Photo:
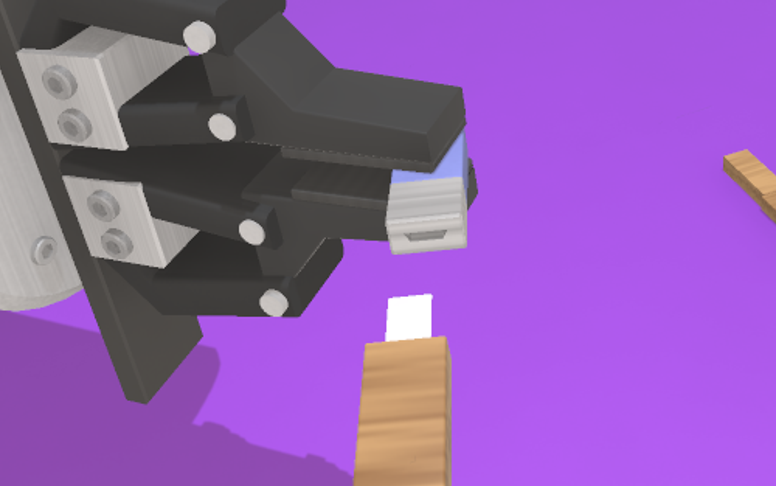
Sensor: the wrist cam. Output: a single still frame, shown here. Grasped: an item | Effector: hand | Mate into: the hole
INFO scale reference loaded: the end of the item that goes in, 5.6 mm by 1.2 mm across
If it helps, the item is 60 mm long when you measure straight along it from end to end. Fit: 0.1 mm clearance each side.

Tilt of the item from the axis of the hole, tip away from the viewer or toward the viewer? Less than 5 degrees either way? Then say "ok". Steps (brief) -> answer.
Tip at (410, 298)
20 mm back along its center line: (404, 445)
If it were straight, that would be at (399, 424)
The difference has a component of 22.7 px away from the viewer
At about 6.59 px/mm, that's 22.7 / 6.59 = 3.4 mm
Its rear end leans asin(3.4 / 20) = 10° that way, so its tip points toward the viewer
Answer: Toward
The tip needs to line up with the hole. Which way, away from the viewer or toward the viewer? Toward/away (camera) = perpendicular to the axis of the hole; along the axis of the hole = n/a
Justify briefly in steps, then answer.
Tip at (410, 298), hole at (426, 236)
Gap along the axis ≈ 10.6 mm
Pushed straight in, it lands at (415, 246)
Its miss has a component of 10.9 px away from the viewer
Scale that way ≈ 5.92 px/mm
Offset = 10.9 / 5.92 = 1.8 mm
Answer: Toward
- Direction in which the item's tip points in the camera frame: [-0.01, -0.58, 0.81]
